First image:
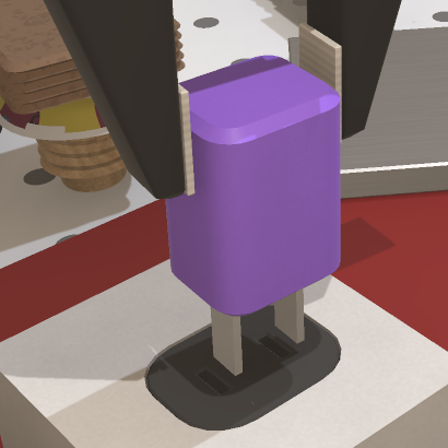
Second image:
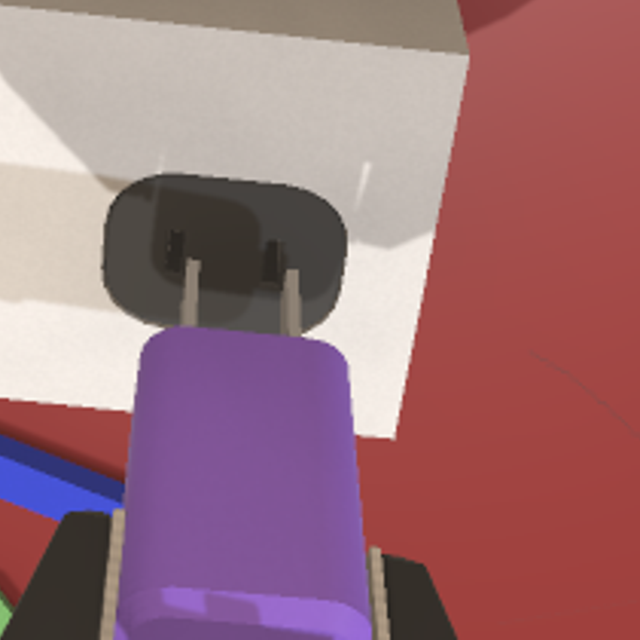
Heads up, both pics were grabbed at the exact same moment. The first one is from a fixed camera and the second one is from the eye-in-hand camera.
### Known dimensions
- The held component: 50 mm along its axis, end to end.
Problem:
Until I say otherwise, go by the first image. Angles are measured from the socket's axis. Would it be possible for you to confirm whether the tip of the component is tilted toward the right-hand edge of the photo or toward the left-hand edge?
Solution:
It is tilted toward the left-hand edge.
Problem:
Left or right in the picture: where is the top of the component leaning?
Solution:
Right
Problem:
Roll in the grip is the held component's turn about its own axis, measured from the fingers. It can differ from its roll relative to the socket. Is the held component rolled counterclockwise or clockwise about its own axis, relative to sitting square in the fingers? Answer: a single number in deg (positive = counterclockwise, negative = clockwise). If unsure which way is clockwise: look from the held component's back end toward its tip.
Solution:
4.9
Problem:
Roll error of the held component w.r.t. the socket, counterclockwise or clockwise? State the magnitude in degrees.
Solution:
1.5 degrees clockwise
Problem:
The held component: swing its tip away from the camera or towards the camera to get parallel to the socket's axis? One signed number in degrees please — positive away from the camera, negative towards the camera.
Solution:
-0.5
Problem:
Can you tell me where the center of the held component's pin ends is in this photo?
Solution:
(259, 349)
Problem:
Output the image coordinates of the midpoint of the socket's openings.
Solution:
(244, 362)
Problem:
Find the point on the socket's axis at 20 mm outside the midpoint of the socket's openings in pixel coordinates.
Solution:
(233, 265)
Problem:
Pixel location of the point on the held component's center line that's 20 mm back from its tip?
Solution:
(255, 252)
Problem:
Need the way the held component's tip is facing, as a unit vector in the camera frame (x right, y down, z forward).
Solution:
[-0.02, 0.88, 0.47]
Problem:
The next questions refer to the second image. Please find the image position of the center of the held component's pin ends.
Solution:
(239, 281)
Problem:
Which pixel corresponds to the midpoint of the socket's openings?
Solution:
(223, 258)
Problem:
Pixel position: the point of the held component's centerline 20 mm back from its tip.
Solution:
(238, 412)
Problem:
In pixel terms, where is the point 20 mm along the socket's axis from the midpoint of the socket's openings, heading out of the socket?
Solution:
(214, 381)
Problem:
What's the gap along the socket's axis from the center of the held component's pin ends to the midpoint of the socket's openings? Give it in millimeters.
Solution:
2.1 mm
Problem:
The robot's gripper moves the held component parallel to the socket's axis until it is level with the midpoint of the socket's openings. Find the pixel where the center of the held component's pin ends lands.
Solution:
(240, 269)
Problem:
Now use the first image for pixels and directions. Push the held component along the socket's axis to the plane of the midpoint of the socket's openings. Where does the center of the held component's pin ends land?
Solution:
(260, 359)
